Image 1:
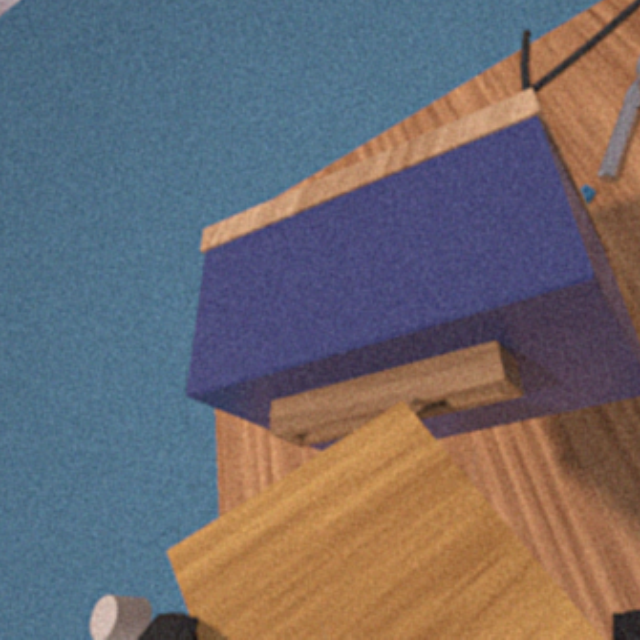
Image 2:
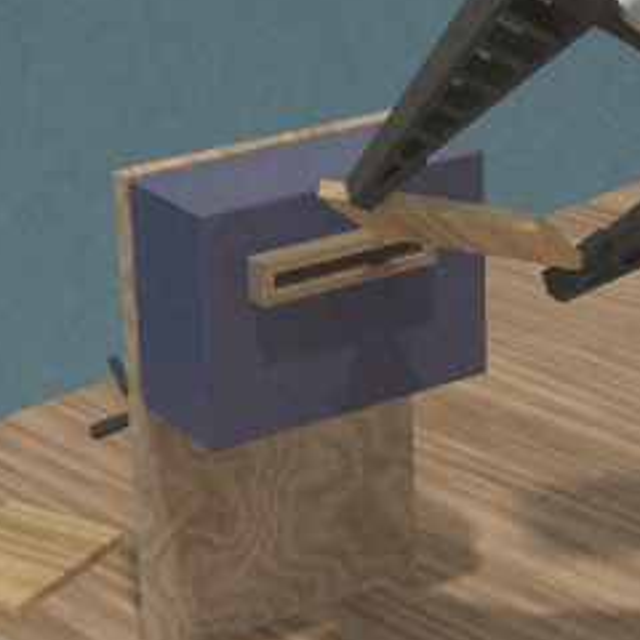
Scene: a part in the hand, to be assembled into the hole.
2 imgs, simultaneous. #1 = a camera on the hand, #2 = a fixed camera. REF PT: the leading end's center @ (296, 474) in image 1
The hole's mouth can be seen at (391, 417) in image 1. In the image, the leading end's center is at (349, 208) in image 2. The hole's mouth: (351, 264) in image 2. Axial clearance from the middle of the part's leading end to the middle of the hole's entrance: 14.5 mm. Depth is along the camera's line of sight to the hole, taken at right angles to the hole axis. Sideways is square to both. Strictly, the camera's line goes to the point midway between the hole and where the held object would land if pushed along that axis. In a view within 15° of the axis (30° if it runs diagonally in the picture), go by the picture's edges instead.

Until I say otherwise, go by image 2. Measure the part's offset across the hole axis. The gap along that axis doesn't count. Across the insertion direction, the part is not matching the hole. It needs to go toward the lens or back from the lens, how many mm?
Back from the lens, 21 mm.
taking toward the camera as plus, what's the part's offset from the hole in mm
+21 mm
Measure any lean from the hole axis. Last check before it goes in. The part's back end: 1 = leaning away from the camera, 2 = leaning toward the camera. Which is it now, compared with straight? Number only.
1
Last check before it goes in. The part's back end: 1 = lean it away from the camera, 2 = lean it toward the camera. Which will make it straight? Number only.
2
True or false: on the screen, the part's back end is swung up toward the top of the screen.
True
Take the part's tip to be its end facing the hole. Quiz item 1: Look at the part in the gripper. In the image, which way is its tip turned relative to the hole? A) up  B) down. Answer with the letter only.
B
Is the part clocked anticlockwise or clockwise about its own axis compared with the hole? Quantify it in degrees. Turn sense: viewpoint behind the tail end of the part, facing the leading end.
Clockwise, 32°
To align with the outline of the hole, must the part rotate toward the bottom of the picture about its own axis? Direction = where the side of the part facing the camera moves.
Yes
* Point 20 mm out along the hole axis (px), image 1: (399, 517)
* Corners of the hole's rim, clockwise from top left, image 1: (293, 436), (493, 388), (501, 395), (304, 441)
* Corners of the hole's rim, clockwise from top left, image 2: (275, 275), (425, 237), (425, 253), (275, 291)
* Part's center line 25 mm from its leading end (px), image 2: (436, 223)
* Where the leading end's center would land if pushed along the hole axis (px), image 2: (320, 195)
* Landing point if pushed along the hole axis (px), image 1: (298, 398)
